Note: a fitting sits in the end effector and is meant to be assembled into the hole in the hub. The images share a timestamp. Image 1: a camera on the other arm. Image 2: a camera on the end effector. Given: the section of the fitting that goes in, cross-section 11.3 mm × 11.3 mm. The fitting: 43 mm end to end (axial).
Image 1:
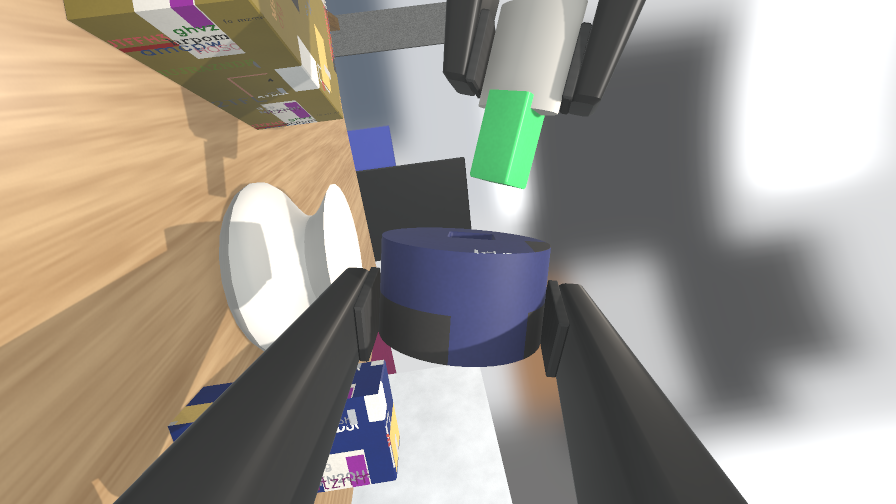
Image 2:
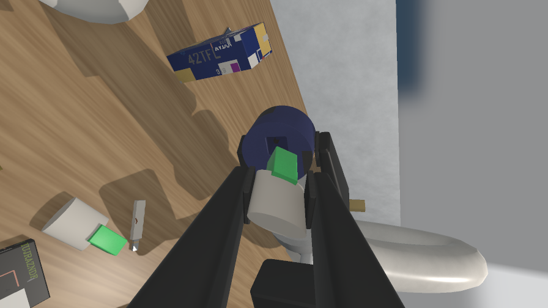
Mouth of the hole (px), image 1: (471, 235)
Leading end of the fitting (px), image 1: (497, 183)
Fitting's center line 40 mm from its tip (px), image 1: (538, 18)
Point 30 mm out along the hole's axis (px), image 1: (480, 116)
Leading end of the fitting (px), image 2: (282, 158)
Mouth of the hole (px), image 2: (277, 146)
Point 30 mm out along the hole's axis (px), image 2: (262, 179)
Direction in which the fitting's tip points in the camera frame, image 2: [0.07, -0.51, 0.85]
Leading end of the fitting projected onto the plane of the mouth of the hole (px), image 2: (287, 144)
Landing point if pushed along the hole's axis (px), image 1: (493, 236)
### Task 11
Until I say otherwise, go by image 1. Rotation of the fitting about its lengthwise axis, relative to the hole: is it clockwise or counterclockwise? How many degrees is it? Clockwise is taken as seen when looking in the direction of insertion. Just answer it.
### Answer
Clockwise, 34°
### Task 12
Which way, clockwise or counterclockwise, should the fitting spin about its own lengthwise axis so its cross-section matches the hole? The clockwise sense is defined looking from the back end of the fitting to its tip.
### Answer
Counterclockwise
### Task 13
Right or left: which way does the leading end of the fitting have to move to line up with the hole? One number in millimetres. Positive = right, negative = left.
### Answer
-6
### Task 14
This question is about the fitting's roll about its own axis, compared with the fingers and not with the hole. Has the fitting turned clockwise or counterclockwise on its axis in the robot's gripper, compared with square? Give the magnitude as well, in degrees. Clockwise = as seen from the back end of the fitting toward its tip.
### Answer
Clockwise, 23°
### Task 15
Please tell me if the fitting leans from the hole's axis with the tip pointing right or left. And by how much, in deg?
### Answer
Left, 9°
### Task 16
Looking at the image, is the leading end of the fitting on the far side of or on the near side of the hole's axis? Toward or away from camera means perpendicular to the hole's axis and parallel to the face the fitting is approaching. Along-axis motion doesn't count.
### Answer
Far side
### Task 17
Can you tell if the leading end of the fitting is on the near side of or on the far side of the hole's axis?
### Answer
Far side
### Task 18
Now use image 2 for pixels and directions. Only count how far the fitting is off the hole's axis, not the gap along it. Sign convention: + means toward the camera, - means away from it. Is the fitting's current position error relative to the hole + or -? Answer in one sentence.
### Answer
The error is +.
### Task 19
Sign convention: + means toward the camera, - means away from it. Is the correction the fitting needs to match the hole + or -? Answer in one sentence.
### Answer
The correction is -.
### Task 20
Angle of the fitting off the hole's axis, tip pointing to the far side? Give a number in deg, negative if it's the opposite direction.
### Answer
+5
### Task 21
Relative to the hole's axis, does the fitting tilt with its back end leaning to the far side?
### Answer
No
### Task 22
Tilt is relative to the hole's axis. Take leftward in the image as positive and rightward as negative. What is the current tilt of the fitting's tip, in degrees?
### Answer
8°
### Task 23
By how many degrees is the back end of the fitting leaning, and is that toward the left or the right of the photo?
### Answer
8°, toward the right.
